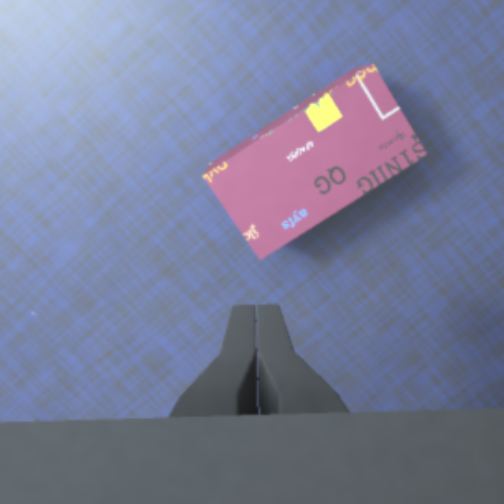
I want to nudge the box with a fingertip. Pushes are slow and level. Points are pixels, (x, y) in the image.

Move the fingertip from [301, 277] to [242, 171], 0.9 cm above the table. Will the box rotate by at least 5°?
Yes
